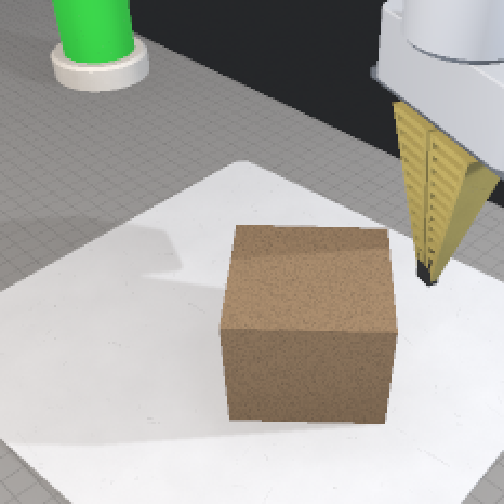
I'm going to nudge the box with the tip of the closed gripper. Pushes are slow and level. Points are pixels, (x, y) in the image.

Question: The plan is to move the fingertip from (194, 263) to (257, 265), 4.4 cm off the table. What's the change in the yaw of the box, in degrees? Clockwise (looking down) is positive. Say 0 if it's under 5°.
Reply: 13

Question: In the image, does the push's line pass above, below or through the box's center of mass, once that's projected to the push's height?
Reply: Above it

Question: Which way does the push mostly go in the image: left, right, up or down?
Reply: right
